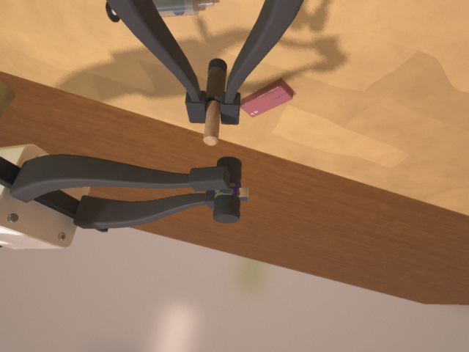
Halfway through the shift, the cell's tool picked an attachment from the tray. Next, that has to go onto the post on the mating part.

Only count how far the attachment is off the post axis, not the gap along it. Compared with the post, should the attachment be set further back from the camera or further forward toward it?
Further forward

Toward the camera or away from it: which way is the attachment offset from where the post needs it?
Away

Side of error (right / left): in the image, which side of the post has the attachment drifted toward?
Right

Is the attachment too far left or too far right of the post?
right
